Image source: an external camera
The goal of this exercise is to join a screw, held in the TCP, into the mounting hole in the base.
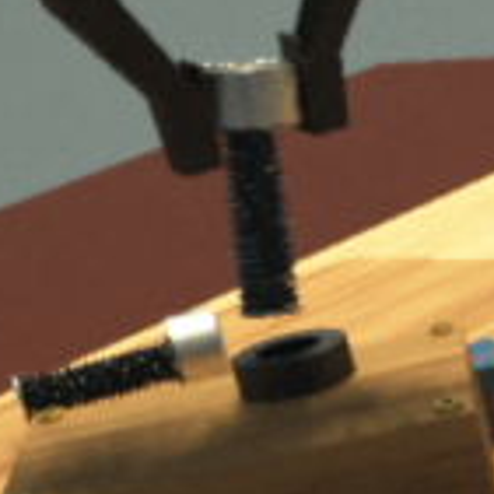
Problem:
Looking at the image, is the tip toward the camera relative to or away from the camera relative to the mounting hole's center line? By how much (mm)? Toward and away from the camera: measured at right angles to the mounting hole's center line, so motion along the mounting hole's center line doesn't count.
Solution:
Can't tell exactly from this view: somewhere between 13.0 mm toward and 2.0 mm away. I'd look again from closer, or from another side.
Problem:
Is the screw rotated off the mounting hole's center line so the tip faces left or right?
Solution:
left
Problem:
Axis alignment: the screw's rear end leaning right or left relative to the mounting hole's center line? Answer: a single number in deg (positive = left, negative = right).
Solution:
-9
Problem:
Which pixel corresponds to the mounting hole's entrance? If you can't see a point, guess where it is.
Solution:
(288, 346)
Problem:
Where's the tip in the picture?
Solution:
(271, 314)
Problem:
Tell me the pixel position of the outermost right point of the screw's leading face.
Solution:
(301, 311)
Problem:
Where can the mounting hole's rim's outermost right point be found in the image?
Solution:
(321, 338)
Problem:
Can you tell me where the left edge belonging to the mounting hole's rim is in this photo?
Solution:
(255, 355)
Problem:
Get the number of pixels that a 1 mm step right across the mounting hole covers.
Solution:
4.2
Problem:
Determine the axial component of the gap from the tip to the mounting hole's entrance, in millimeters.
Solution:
8.9
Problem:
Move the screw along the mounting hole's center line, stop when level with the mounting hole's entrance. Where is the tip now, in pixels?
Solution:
(281, 348)
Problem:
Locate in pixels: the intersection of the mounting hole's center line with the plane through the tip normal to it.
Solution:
(278, 312)
